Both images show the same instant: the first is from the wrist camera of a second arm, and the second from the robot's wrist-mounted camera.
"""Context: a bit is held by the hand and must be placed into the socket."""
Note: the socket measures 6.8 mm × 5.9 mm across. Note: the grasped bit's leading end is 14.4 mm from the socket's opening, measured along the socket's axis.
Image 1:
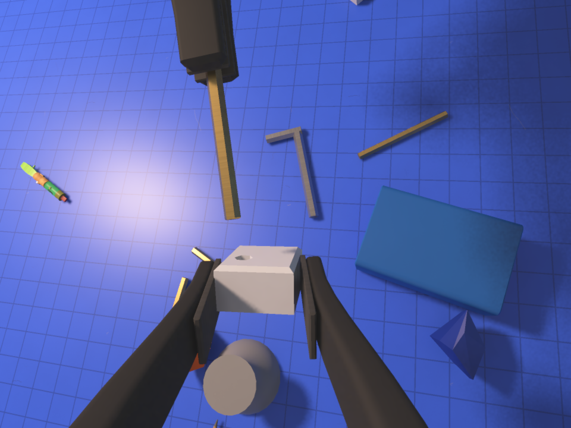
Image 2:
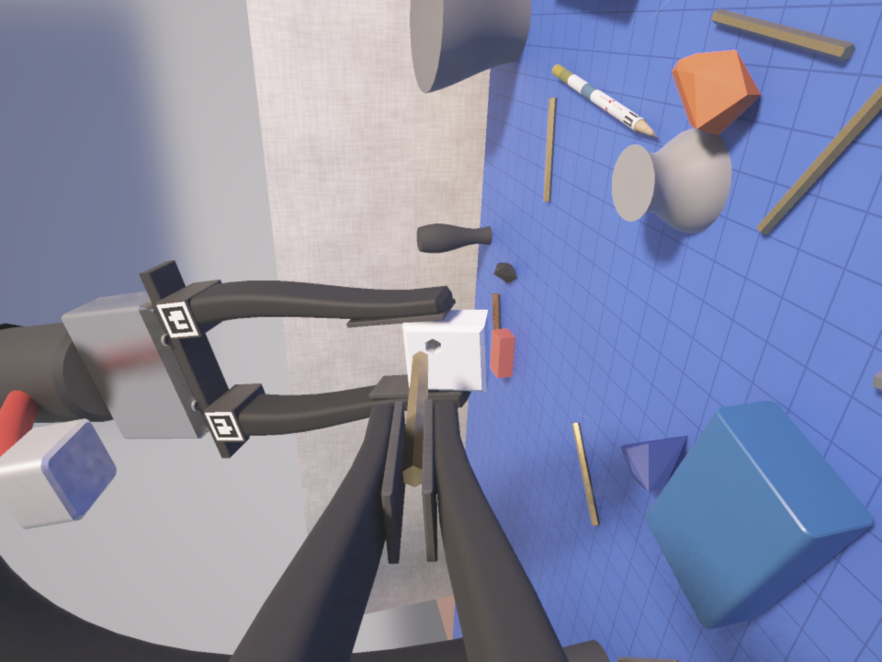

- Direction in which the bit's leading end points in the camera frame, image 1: [0.14, 0.99, -0.04]
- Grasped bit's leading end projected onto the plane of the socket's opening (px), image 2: [428, 339]
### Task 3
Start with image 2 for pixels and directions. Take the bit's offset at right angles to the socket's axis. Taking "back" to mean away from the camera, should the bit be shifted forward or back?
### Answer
back
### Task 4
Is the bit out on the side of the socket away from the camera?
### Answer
No
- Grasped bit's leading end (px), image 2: [420, 358]
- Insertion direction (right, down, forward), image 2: [0.16, -0.44, 0.88]
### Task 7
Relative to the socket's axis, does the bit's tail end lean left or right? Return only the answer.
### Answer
Right
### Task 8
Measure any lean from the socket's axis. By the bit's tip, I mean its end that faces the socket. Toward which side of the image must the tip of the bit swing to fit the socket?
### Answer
Right
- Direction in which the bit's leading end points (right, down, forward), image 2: [-0.01, -0.29, 0.96]
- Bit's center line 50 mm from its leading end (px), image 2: [416, 425]
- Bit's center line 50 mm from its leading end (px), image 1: [214, 81]
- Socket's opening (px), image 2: [433, 346]
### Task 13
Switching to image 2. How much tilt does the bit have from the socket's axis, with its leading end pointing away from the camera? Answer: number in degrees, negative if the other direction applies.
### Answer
12.4
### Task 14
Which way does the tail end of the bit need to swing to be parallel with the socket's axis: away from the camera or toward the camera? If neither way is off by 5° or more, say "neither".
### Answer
Away
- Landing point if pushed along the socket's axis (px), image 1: [234, 258]
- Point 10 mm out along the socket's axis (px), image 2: [428, 360]
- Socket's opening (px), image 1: [243, 257]
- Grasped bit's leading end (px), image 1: [233, 219]
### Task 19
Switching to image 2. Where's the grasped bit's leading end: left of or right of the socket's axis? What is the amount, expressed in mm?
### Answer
Left, 2.6 mm
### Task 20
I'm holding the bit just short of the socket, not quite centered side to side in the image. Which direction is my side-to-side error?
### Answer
Leftward.
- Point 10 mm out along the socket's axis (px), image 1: [242, 230]
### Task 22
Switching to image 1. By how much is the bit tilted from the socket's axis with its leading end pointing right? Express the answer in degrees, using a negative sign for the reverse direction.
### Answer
5.5
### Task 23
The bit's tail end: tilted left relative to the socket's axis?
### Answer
Yes
